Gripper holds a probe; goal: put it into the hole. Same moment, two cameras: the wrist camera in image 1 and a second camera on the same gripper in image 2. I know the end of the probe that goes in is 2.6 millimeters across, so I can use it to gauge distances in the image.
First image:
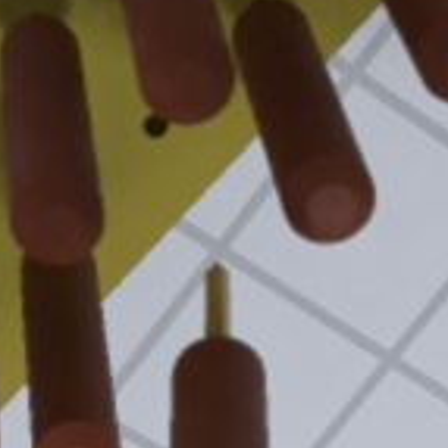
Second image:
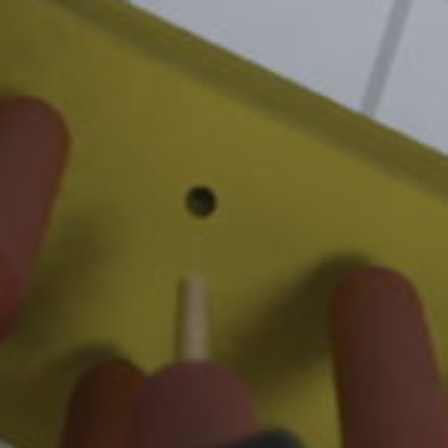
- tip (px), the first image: (217, 262)
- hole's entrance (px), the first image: (155, 125)
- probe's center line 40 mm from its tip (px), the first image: (219, 446)
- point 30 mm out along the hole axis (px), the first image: (177, 229)
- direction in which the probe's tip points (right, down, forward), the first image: [-0.01, -0.54, 0.84]
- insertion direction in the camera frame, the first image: [-0.10, -0.54, 0.84]
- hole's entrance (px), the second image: (200, 202)
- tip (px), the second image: (193, 271)
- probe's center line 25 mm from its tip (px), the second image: (192, 413)
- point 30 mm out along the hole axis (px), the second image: (192, 298)
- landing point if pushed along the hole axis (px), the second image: (202, 161)
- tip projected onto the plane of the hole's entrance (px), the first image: (186, 135)
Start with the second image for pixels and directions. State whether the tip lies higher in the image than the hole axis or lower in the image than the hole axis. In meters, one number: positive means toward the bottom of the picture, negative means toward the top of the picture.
-0.0037
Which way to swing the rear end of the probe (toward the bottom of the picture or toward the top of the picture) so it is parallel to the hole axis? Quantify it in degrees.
up, 5 deg
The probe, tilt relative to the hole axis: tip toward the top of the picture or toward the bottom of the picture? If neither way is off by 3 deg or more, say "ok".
up
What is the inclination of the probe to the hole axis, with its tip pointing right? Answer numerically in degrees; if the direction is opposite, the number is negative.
-1
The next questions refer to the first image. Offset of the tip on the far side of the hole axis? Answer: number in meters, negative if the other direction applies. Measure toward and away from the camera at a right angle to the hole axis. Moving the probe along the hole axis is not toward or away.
0.0019
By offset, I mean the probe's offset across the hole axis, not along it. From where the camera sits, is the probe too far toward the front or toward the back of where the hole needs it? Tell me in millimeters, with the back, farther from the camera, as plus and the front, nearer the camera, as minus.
+1.9 mm
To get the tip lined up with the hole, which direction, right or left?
left
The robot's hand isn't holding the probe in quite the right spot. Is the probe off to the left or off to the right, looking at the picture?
It's off to the right.
